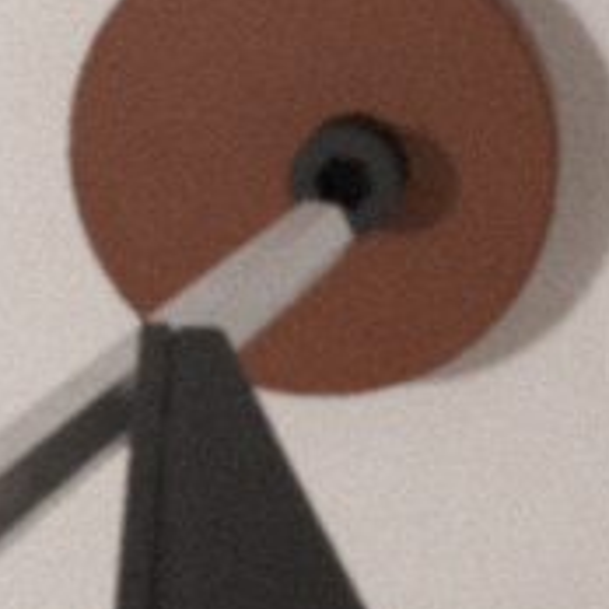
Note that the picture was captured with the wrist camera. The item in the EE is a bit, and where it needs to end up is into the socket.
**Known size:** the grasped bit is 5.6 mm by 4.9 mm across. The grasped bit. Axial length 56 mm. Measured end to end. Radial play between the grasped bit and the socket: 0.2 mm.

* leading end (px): x=322, y=230
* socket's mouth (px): x=343, y=184
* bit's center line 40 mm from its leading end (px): x=56, y=446
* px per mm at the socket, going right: 10.1
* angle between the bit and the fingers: 35°
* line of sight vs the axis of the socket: 17°
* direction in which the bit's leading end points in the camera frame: [0.42, -0.32, 0.85]
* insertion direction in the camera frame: [0.21, -0.28, 0.94]
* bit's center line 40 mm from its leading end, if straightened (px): x=200, y=424
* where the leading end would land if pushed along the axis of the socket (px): x=368, y=158
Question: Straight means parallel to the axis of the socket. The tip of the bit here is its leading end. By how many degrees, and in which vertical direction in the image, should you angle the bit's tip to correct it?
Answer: 4° down
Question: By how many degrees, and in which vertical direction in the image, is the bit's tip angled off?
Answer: 4° up
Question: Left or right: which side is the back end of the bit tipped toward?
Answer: Left
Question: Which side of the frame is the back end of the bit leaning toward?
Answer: Left
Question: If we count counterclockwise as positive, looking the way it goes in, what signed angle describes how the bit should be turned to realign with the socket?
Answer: -6°
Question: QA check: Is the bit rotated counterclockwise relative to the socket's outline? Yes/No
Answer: Yes
